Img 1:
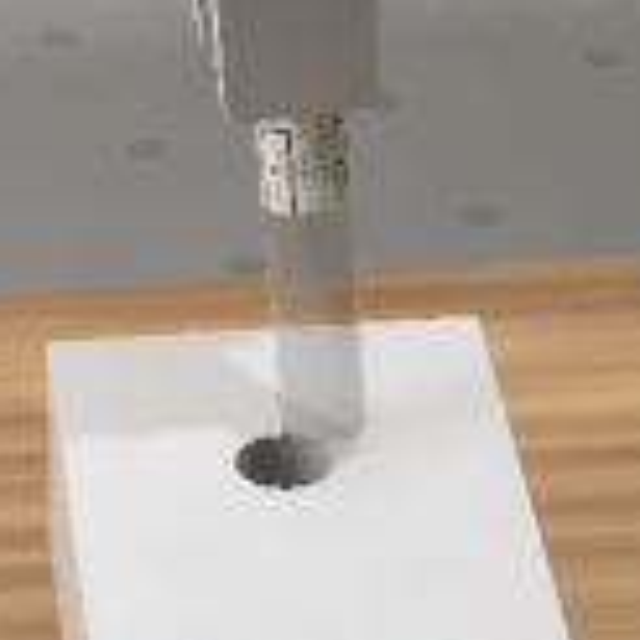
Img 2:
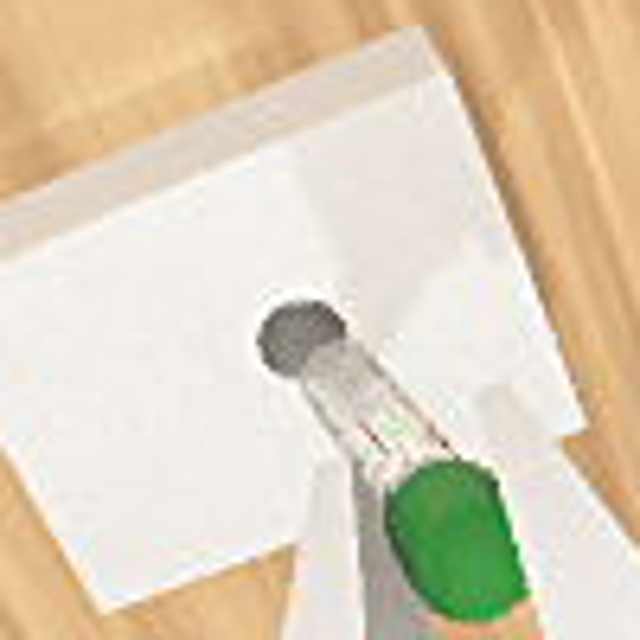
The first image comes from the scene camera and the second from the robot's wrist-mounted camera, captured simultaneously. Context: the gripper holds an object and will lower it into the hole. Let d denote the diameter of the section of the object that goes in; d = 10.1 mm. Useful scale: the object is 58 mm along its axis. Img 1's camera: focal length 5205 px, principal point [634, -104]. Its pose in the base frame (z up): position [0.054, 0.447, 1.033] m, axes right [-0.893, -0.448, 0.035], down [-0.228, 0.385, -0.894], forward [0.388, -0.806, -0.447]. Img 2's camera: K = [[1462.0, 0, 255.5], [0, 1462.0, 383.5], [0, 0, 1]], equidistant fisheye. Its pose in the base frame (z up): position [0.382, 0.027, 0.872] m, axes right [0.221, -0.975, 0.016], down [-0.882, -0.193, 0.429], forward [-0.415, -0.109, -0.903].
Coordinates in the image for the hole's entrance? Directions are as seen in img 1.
[285, 461]
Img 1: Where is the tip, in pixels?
[324, 428]
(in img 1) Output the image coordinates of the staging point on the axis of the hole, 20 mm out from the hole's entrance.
[285, 315]
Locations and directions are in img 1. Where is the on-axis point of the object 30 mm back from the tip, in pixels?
[305, 187]
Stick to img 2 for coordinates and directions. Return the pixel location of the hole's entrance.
[303, 341]
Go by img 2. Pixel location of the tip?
[336, 374]
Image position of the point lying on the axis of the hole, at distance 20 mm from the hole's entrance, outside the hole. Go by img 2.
[311, 411]
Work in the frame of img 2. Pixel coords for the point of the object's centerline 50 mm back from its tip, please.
[453, 528]
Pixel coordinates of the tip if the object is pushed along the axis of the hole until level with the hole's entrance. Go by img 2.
[335, 365]
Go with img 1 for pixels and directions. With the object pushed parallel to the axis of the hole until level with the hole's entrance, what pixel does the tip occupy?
[324, 447]
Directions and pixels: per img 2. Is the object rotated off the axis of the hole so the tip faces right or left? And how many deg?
left, 10°
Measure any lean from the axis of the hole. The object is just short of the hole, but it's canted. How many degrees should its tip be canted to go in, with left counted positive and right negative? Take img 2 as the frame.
-10°
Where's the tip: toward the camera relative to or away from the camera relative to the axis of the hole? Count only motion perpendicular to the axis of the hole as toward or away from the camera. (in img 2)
away
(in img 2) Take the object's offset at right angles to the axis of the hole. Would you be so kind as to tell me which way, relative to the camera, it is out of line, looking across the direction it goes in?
Away from the camera
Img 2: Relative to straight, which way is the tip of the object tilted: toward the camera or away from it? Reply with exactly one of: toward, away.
away
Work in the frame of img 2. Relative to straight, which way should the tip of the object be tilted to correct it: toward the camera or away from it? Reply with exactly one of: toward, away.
toward
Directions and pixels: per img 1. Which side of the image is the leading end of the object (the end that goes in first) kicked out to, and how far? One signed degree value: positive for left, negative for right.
-5°
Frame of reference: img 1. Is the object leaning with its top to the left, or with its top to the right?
Top to the left
